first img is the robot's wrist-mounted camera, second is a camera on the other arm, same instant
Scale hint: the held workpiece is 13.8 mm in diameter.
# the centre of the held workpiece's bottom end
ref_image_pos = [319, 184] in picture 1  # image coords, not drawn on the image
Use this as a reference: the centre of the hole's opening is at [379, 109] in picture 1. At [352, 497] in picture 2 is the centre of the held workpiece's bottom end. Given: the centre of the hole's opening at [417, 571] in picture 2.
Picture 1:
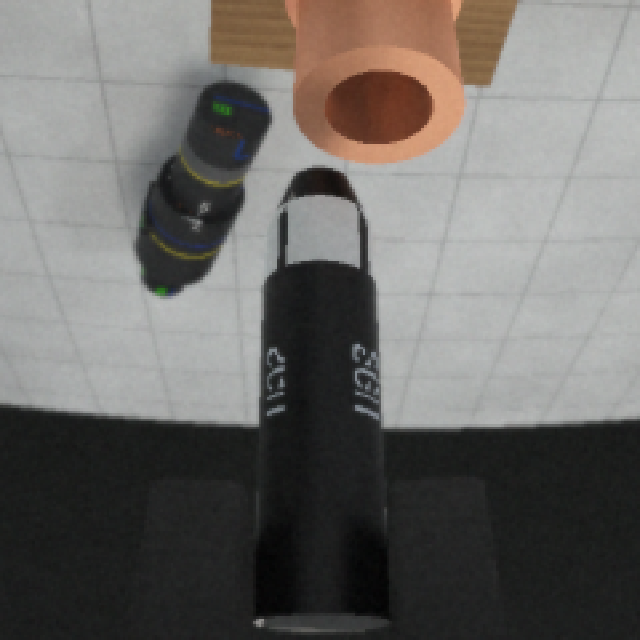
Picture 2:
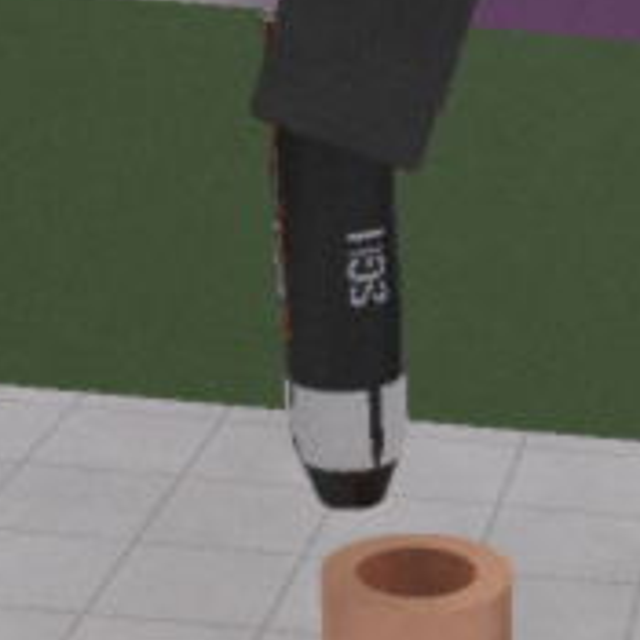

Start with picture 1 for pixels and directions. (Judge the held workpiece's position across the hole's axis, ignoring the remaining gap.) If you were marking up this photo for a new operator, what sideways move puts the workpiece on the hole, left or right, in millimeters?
Right, 8 mm

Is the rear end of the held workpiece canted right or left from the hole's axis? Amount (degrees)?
0 degrees

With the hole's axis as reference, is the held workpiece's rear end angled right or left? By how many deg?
0 degrees

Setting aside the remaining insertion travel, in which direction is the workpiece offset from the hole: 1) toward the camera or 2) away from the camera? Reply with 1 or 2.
2

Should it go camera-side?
Yes.

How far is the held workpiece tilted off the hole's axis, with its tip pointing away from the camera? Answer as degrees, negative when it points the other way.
-2

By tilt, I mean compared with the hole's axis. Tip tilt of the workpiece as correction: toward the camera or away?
As correction, the tip should be tilted 2° away from the camera.
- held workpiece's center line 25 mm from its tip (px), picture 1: [320, 355]
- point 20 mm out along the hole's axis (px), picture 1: [384, 235]
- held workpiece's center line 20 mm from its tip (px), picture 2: [342, 338]
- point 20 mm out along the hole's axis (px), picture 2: [417, 412]
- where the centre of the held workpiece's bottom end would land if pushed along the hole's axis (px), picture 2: [352, 540]
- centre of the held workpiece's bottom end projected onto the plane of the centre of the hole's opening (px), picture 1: [320, 152]

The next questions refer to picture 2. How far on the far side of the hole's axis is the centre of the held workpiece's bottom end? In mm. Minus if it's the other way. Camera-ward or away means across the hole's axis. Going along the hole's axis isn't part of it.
+9
